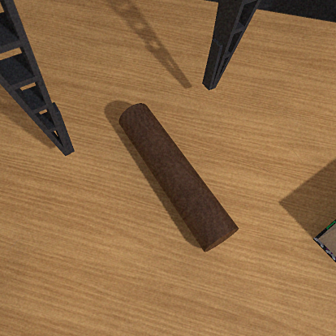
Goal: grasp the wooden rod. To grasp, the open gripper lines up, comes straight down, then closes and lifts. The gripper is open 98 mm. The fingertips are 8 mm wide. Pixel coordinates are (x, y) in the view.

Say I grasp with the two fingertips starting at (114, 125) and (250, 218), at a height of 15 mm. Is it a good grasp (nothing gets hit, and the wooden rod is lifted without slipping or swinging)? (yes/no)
no
